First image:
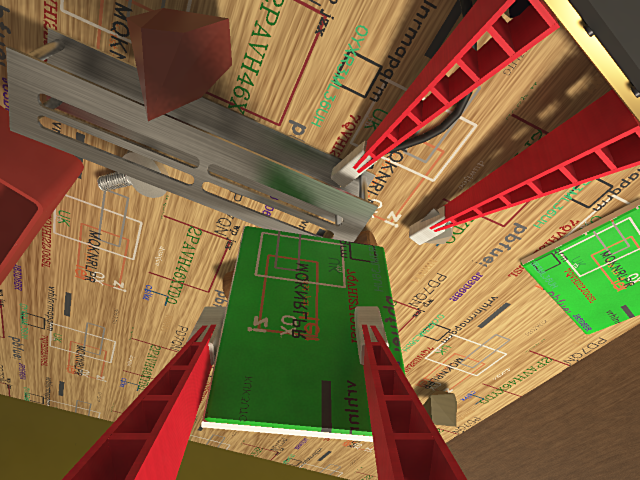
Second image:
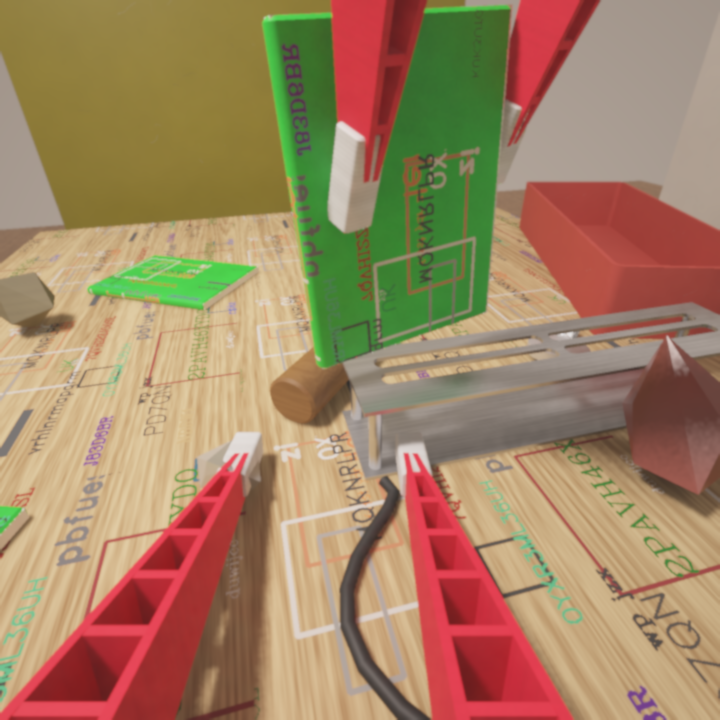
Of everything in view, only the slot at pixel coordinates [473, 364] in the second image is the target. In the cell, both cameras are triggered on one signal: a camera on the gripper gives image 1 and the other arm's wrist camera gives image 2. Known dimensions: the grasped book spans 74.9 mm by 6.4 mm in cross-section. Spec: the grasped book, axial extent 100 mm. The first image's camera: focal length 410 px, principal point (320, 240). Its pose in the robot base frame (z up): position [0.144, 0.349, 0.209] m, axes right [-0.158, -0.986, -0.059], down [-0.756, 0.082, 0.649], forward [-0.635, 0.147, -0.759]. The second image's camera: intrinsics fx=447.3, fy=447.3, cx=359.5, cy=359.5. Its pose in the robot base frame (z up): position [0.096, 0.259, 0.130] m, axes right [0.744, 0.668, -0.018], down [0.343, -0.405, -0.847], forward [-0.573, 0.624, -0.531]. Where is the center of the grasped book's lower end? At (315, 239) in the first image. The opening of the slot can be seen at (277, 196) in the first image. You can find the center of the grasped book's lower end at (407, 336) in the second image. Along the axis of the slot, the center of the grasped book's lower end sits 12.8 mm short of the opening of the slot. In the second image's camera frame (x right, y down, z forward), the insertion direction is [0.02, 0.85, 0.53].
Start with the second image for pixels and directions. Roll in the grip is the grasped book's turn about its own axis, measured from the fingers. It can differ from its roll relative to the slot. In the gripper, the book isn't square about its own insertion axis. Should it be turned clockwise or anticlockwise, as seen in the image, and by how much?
anticlockwise, 12°
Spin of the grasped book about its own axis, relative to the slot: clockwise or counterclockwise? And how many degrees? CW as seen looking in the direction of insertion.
counterclockwise, 13°
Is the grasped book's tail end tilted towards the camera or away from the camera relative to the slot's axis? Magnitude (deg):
towards, 2°
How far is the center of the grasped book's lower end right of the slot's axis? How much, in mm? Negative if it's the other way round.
-26.5
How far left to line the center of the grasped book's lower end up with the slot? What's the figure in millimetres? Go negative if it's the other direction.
-26.5
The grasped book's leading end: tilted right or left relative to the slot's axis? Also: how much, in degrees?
right, 3°
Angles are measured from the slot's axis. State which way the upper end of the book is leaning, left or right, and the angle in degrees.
Left, 3 degrees
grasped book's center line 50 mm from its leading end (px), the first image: (314, 316)
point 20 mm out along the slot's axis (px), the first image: (272, 220)
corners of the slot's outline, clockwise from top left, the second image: (381, 373), (550, 347), (561, 356), (386, 384)
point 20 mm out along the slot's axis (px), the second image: (479, 320)
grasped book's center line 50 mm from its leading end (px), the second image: (403, 204)
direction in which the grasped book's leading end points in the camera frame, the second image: [0.08, 0.84, 0.54]
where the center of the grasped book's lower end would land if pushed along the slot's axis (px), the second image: (405, 364)
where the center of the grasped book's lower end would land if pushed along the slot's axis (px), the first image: (316, 224)
